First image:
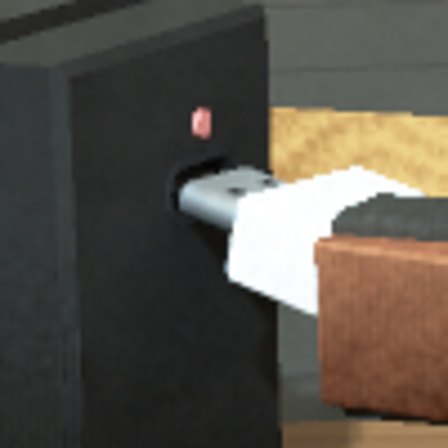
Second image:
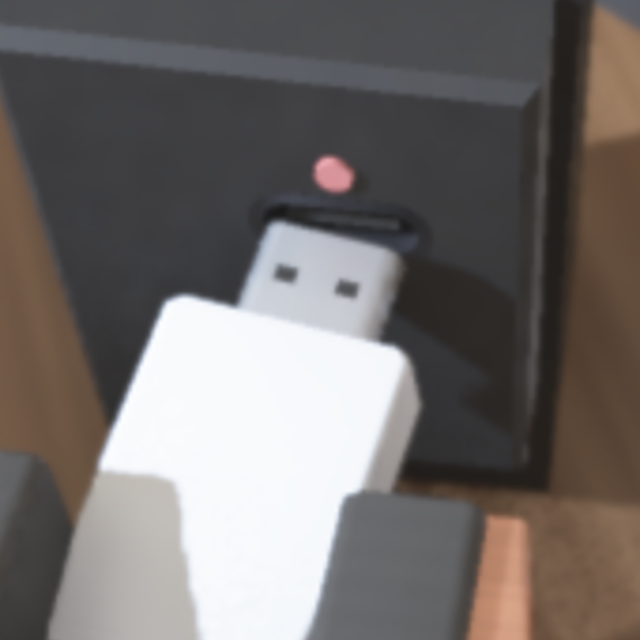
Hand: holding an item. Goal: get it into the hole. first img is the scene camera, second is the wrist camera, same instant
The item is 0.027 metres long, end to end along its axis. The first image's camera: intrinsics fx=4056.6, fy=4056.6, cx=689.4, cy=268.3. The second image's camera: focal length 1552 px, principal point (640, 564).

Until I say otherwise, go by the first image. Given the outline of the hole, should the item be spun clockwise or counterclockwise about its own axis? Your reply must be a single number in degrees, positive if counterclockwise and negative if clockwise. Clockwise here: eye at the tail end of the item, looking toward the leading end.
-1
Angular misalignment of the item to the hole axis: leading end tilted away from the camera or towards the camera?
away
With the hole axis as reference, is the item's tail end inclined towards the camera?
yes
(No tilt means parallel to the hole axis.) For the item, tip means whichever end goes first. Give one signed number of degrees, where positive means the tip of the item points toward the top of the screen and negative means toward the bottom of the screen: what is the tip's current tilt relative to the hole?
15
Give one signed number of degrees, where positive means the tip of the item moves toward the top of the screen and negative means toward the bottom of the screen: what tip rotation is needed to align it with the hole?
-15
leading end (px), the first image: (214, 189)
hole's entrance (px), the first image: (202, 184)
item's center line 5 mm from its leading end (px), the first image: (268, 211)
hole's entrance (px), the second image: (340, 228)
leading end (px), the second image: (338, 244)
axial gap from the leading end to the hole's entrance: 0.1 cm
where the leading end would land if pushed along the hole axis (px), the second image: (340, 232)
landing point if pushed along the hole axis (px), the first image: (202, 188)
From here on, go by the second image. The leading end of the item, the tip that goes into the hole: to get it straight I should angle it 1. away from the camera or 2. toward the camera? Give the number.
1
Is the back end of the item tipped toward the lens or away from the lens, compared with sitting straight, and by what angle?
Away from the lens, 15°
